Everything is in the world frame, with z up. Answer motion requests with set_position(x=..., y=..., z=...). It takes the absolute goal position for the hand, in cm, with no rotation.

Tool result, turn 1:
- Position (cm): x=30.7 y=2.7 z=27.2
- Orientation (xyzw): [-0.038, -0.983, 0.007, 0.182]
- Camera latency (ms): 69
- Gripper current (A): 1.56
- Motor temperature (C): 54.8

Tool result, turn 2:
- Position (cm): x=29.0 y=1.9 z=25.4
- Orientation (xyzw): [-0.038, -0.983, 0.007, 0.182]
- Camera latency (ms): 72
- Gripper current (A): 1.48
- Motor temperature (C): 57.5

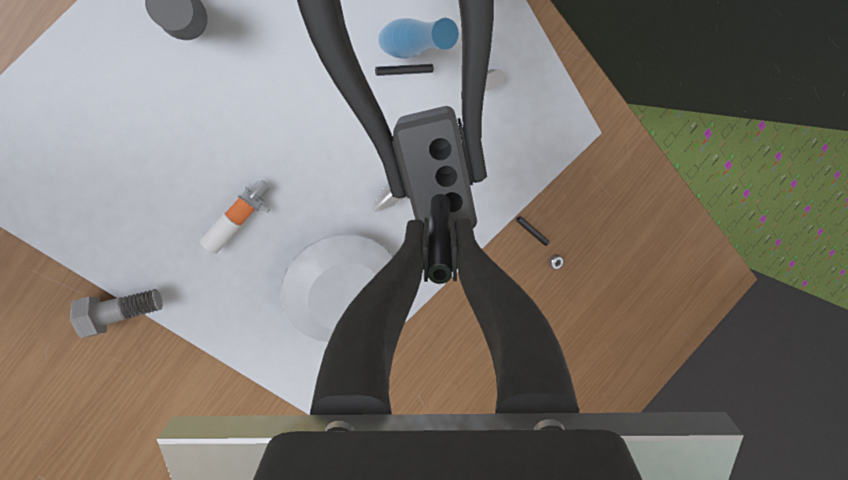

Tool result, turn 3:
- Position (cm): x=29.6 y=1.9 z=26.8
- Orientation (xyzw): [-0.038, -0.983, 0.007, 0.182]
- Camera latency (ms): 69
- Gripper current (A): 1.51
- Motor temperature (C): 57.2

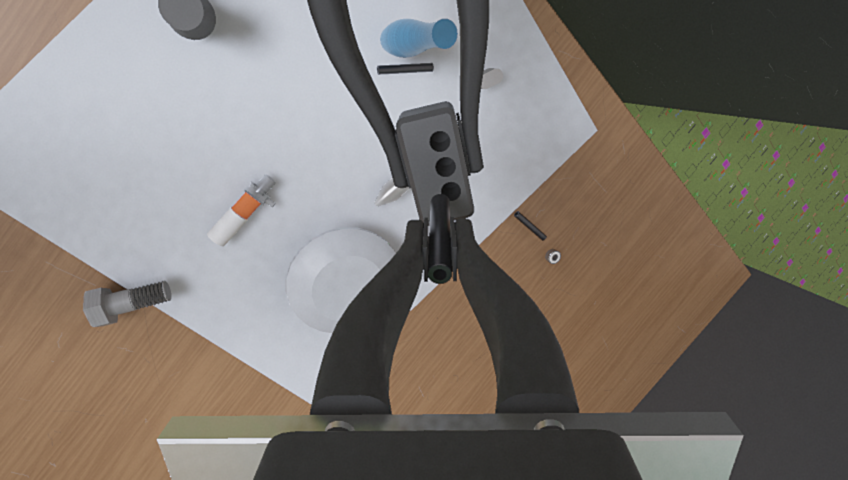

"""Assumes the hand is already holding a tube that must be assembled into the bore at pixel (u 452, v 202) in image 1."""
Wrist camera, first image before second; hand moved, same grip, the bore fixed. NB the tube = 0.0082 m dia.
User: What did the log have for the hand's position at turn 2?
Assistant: x=29.0 y=1.9 z=25.4
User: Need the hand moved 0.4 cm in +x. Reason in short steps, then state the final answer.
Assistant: Now at x=29.6 y=1.9 z=26.8
Move by x=0.4 y=0.0 z=0.0
x: 29.6 + 0.4 = 30.0
y: 1.9 + 0.0 = 1.9
z: 26.8 + 0.0 = 26.8
So: set_position(x=30.0, y=1.9, z=26.8)
